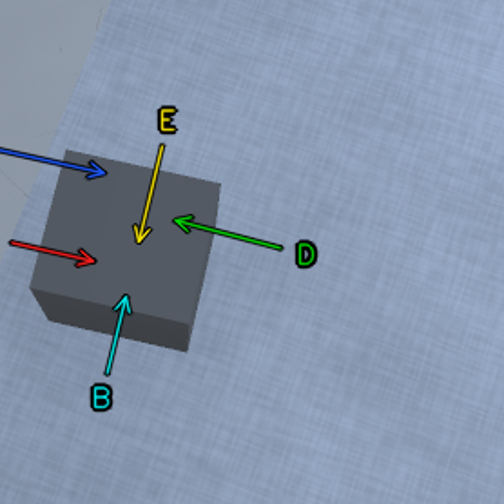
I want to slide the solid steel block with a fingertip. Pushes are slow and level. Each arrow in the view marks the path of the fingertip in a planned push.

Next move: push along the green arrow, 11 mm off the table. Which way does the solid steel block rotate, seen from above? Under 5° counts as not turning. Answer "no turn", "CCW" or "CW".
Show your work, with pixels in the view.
The push goes from (280, 248) to (175, 220).
In the view, it goes mostly left.
The center of mass is at (129, 256). Projected to the push's height, it's at (131, 269).
The push's line passes above the center of mass.
Pushing left, above the center of mass, turns it counterclockwise.
Answer: CCW
